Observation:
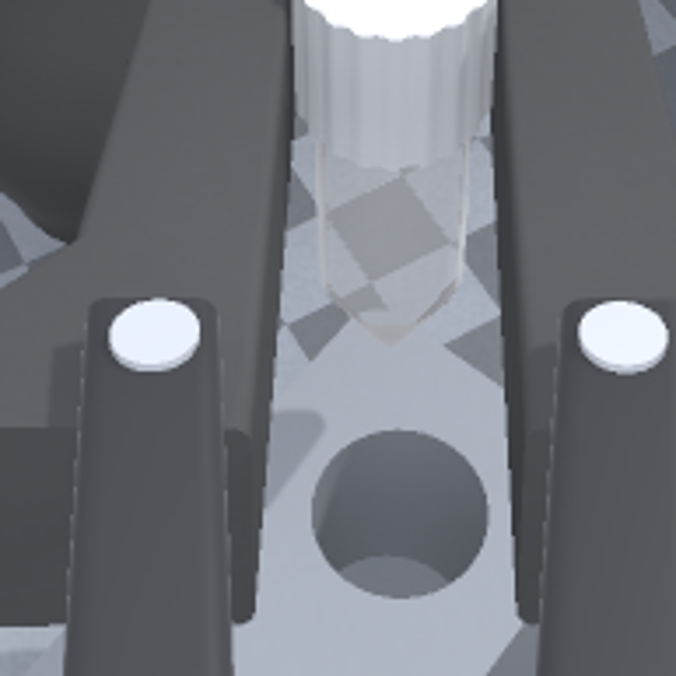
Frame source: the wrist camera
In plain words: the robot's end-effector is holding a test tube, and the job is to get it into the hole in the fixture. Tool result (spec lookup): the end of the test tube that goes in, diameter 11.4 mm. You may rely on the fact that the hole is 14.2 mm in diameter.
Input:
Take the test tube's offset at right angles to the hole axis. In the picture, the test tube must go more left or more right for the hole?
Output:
More right
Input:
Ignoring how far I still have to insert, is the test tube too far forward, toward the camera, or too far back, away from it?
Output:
It's too far back.
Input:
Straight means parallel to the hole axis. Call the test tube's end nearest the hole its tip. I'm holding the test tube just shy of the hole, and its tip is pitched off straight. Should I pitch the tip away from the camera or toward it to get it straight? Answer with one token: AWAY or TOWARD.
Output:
TOWARD
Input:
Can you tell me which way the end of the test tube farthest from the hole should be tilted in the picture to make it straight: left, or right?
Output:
Right
